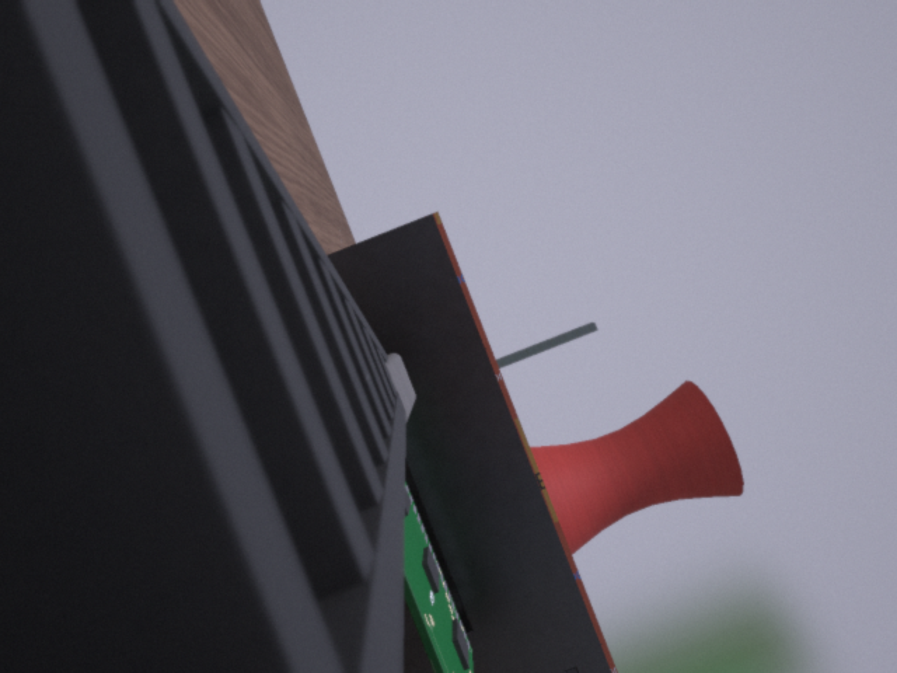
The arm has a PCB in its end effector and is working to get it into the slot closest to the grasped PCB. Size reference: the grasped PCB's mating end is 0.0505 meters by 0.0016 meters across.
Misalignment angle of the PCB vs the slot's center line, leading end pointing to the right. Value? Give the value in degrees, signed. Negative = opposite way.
0
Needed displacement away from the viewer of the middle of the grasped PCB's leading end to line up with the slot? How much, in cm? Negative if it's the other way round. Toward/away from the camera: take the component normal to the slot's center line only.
-0.02
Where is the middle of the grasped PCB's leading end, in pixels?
(420, 530)
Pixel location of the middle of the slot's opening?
(421, 517)
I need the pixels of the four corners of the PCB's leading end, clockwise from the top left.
(369, 412), (377, 409), (470, 646), (463, 649)
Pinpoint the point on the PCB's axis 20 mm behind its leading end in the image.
(415, 566)
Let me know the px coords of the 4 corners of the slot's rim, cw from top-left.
(370, 403), (380, 399), (472, 631), (462, 634)
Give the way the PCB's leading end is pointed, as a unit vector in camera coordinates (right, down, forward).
[0.00, -0.03, 1.00]
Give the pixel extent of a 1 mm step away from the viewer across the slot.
4.9
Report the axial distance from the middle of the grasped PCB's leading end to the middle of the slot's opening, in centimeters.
0.76
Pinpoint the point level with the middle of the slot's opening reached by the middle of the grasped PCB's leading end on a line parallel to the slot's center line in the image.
(421, 519)
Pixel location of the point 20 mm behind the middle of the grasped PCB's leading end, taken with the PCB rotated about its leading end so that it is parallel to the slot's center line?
(415, 566)
